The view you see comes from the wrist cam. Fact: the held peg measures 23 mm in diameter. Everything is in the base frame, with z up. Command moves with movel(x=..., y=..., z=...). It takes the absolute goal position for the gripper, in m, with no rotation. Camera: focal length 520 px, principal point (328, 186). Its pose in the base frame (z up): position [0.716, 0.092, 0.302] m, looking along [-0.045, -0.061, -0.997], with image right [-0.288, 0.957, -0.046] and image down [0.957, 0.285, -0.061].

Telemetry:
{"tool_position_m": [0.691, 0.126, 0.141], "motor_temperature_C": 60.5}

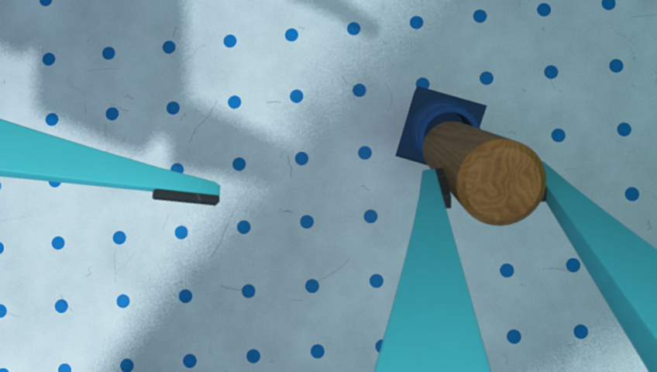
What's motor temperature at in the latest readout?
60.5 C
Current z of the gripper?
0.141 m
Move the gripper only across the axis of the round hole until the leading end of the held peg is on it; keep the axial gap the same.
movel(x=0.688, y=0.128, z=0.142)
